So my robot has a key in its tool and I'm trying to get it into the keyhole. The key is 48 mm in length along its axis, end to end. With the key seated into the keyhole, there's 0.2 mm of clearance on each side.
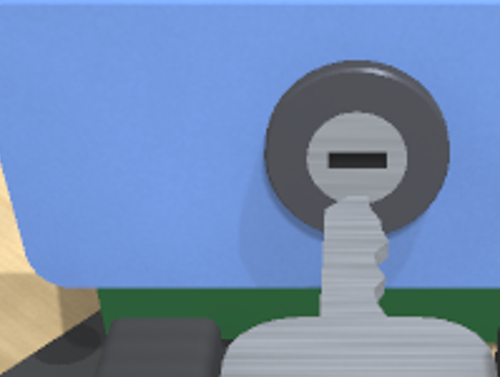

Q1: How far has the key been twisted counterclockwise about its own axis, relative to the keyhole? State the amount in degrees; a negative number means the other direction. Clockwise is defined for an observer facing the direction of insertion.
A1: 0
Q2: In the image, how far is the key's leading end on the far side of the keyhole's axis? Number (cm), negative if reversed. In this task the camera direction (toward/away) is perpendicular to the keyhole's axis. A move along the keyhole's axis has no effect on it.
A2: -0.53
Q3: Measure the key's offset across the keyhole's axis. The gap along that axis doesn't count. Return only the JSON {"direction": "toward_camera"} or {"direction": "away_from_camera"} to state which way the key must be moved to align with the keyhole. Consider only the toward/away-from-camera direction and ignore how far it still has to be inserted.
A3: {"direction": "away_from_camera"}
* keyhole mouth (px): [357, 159]
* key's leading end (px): [358, 203]
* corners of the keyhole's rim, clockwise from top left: [327, 151], [386, 151], [386, 168], [327, 168]
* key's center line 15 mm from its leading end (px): [358, 277]
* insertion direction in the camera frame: [0.00, -0.66, 0.75]
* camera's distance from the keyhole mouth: 13.1 cm
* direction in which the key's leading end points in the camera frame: [0.00, -0.65, 0.76]
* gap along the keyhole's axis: 2.07 cm
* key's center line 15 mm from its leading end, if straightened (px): [358, 278]
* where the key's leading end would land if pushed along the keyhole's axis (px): [358, 122]
